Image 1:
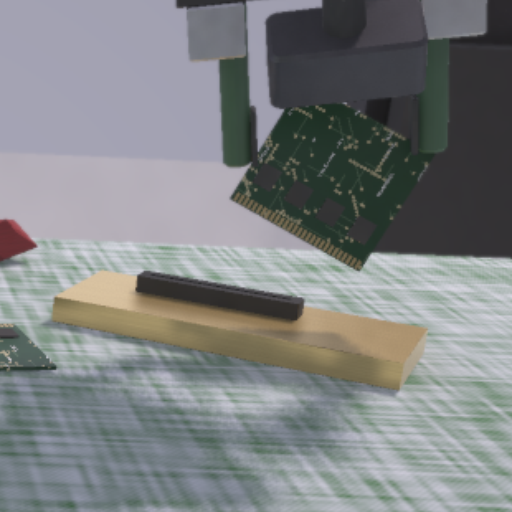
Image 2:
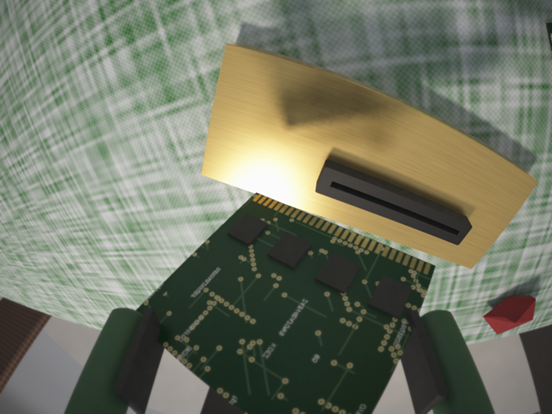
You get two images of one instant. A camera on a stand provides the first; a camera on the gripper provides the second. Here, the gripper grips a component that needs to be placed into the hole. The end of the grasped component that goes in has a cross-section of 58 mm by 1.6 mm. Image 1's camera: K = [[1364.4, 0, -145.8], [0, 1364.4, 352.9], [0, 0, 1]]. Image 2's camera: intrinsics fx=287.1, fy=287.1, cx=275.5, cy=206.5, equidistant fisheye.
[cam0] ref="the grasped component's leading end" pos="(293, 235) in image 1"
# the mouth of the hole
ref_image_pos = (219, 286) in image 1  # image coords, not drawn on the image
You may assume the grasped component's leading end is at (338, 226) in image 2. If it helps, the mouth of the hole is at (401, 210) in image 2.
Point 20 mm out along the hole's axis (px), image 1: (225, 239)
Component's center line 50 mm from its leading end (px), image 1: (364, 123)
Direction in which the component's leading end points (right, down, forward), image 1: [-0.48, 0.85, 0.20]
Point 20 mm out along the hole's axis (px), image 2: (411, 244)
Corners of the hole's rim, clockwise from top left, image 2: (332, 181), (459, 231), (456, 235), (330, 186)
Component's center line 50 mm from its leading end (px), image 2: (223, 380)
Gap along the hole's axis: 26.5 mm
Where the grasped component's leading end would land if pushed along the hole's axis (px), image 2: (339, 181)
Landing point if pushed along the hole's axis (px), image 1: (284, 299)

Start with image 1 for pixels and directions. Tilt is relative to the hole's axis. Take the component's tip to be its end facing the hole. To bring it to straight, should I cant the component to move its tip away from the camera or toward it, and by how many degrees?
Tip away from the camera, 13°

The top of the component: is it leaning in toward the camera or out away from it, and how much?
Out away from the camera, 13 degrees

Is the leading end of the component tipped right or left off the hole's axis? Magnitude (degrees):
Left, 24°

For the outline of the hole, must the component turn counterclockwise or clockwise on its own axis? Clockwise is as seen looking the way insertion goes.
Clockwise

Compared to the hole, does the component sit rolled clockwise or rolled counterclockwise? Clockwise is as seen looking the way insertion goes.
Counterclockwise

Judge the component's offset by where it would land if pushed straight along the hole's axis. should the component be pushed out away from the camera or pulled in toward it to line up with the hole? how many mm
pushed out away from the camera, 7.9 mm

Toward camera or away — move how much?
7.9 mm away from the camera.

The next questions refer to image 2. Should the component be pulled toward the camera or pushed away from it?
pushed

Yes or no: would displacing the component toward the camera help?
No

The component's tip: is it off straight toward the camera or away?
Toward, by 3°.

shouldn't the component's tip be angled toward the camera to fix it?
no
